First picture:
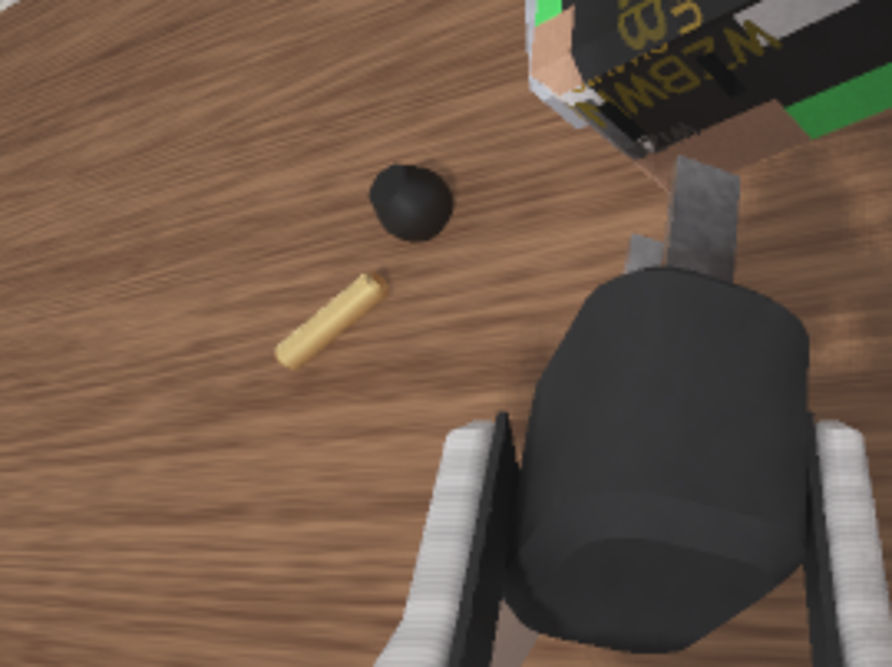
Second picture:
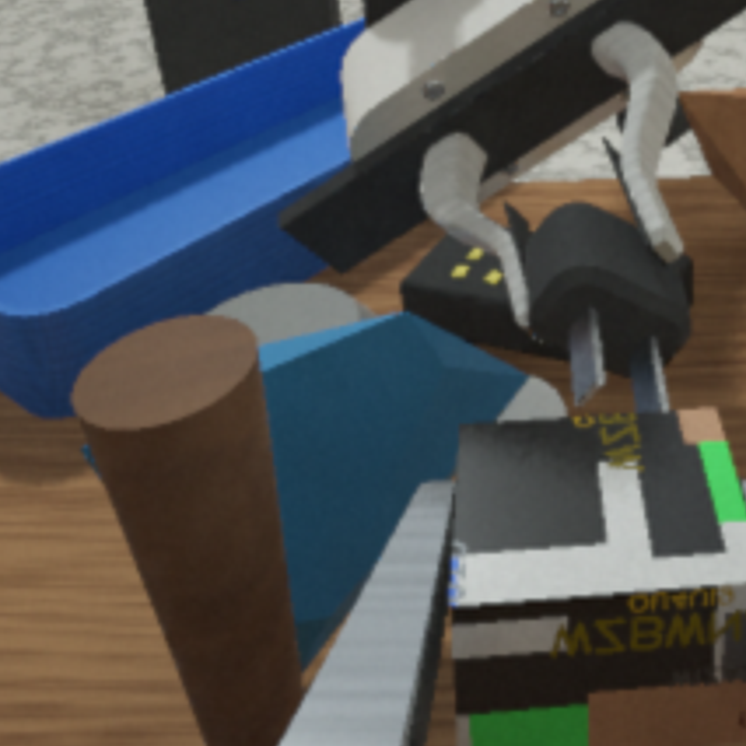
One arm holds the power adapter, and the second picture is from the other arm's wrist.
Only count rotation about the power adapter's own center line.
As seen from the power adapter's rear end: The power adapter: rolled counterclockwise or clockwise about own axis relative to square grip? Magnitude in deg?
Clockwise, 23 degrees

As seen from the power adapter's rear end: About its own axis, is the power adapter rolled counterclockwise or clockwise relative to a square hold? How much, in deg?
Clockwise, 23 degrees

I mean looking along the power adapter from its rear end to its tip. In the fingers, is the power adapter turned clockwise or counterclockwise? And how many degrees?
Clockwise, 23 degrees

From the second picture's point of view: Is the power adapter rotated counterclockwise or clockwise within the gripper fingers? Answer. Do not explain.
Counterclockwise
